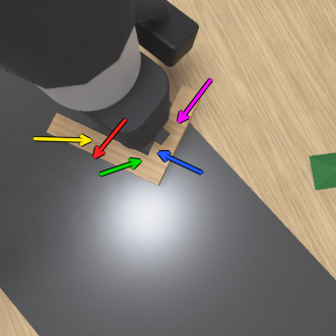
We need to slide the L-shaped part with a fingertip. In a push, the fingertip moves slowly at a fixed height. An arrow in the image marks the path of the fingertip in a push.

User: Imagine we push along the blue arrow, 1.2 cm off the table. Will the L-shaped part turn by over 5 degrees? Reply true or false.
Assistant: false
